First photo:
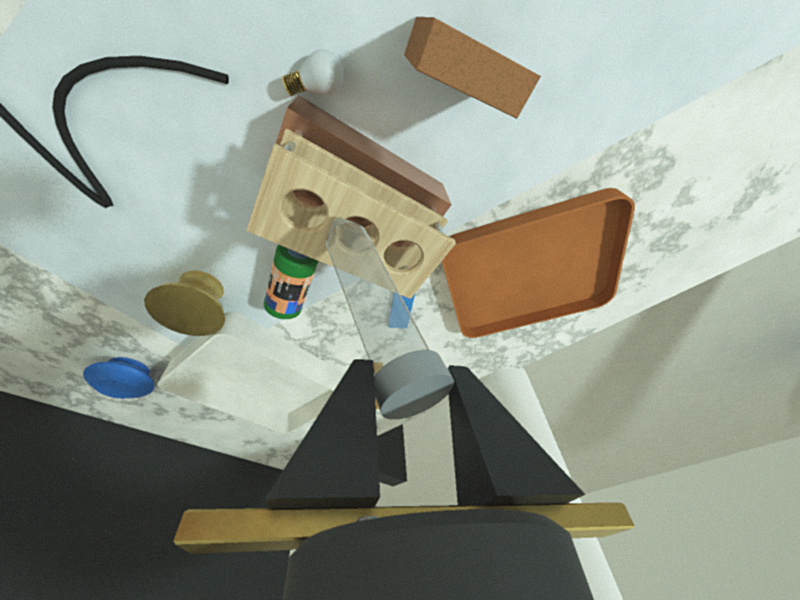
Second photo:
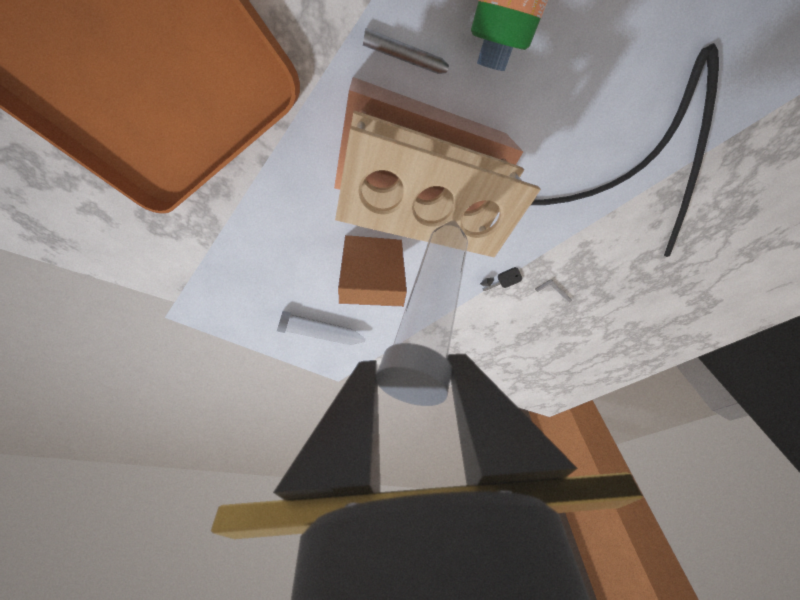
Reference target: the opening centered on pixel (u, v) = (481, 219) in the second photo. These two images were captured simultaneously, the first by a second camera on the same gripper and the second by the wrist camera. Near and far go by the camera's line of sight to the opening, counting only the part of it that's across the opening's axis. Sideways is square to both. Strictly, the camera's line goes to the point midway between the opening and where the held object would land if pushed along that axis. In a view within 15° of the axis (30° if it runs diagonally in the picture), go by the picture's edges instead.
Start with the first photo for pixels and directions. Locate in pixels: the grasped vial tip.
(338, 221)
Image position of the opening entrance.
(304, 211)
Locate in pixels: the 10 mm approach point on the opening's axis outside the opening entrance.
(301, 220)
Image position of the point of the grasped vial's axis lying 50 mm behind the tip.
(363, 277)
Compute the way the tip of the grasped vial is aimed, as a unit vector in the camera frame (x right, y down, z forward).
[-0.36, -0.68, 0.63]
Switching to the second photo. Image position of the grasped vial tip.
(453, 224)
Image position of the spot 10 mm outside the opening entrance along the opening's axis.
(486, 228)
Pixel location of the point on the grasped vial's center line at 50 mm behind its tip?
(439, 275)
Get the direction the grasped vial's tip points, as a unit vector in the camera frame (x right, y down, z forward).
[0.25, -0.70, 0.67]
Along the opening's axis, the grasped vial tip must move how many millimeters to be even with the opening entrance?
3.9 mm
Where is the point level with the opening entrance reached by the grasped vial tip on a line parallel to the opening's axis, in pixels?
(451, 220)
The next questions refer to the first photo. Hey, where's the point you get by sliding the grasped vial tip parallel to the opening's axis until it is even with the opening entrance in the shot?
(338, 217)
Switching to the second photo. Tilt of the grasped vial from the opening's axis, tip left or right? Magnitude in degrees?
right, 15.8 degrees
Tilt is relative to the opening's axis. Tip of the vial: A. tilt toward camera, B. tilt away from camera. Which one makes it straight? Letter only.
A
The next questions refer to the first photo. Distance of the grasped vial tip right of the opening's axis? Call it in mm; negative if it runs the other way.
19.1
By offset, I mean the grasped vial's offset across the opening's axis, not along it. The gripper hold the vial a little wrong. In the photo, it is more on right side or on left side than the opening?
Right side
